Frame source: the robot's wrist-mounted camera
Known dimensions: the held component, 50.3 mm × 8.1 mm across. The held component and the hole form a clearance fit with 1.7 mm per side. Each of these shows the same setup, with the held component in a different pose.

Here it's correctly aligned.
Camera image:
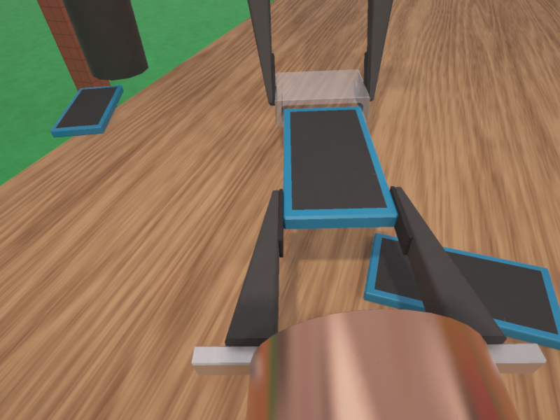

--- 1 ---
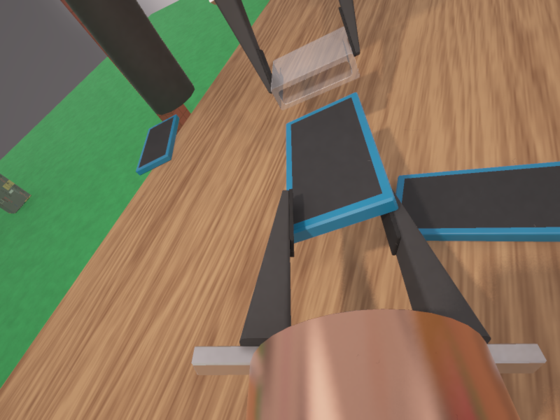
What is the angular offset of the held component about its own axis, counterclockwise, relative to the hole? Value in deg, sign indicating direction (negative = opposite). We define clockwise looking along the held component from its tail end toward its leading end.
1

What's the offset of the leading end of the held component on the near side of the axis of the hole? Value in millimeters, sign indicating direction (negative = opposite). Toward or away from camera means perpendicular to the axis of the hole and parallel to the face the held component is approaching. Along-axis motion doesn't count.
-5.0

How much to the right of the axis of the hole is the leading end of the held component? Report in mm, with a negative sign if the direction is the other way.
3.0
